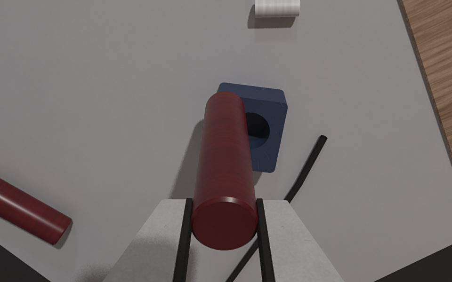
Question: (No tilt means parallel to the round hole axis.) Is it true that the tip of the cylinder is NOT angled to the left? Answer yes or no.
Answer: no
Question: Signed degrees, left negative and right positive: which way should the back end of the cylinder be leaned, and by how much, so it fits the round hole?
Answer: -3°
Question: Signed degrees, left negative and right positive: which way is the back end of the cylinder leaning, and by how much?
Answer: +3°
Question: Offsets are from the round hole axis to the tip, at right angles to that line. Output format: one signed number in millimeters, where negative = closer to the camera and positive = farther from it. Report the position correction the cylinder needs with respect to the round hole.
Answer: 11.1
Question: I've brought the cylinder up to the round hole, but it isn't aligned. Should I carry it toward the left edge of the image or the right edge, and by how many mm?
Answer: The right edge, 12.2 mm
